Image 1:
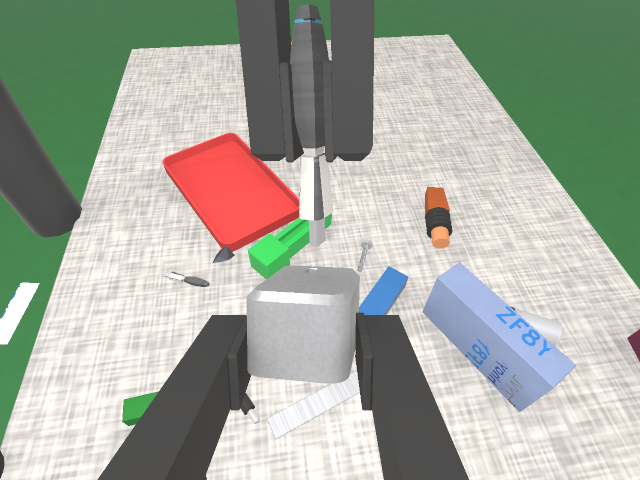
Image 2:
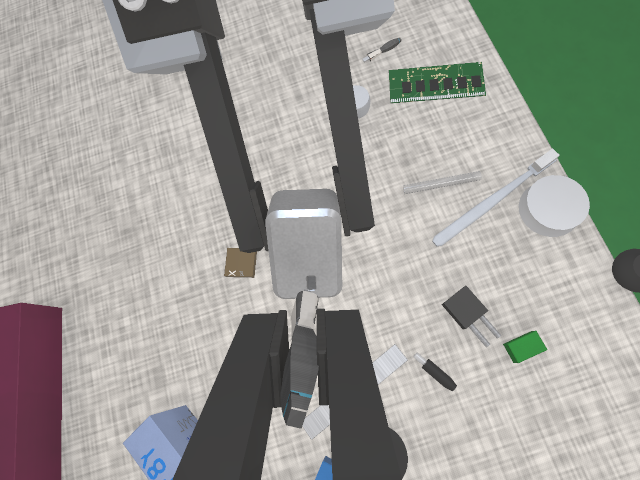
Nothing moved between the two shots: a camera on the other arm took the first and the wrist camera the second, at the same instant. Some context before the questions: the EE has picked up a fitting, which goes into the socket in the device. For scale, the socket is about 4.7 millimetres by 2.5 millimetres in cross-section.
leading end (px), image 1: [317, 242]
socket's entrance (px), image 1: [311, 270]
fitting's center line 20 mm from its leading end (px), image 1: [314, 154]
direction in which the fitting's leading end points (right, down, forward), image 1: [0.03, 0.93, 0.36]
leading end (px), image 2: [305, 297]
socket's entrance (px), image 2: [311, 283]
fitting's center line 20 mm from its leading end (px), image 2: [303, 332]
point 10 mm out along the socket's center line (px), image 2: [310, 305]
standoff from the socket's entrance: 6 mm
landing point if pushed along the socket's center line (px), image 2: [306, 283]
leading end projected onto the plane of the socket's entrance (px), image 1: [317, 270]
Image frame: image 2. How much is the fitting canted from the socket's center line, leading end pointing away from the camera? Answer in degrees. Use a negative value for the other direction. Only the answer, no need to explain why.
14
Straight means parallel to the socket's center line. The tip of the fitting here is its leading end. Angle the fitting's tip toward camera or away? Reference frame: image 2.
toward
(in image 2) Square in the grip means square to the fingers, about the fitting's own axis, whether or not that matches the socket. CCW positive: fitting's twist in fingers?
-18°
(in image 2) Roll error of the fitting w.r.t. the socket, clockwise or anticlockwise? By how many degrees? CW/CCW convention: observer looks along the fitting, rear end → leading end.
18° clockwise
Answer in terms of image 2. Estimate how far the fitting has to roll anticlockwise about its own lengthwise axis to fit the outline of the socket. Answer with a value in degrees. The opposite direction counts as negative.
18
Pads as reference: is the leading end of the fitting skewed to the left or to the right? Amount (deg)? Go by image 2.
0°
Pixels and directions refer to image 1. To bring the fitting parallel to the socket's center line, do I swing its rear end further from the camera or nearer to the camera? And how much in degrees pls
14° further
